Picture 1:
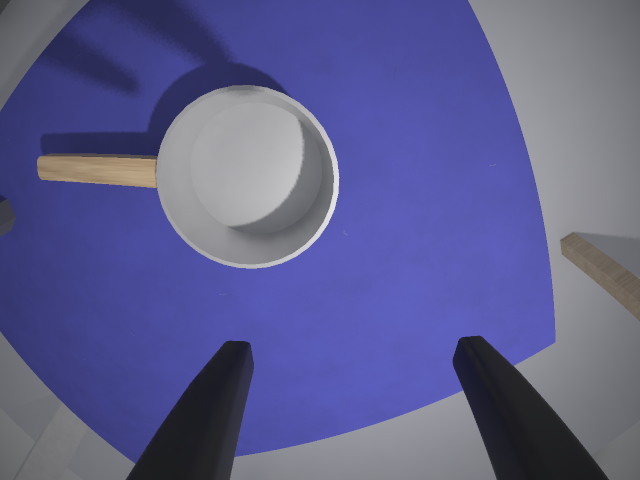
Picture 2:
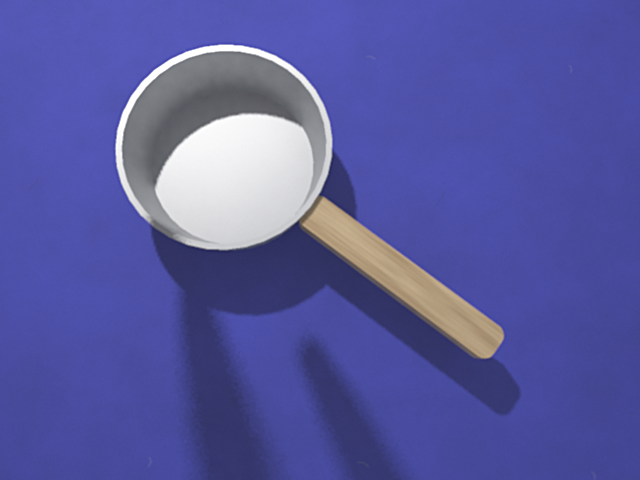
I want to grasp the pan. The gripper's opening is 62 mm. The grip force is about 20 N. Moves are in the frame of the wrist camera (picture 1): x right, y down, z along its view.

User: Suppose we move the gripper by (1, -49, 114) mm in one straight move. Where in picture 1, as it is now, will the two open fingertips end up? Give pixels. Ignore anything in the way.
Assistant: (289, 216) and (387, 216)

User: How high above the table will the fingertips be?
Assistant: 65 mm

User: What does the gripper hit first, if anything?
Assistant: Nothing

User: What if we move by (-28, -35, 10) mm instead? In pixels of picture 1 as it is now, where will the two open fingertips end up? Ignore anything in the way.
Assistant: (176, 237) and (365, 236)

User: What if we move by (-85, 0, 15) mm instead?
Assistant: (71, 321) and (198, 337)
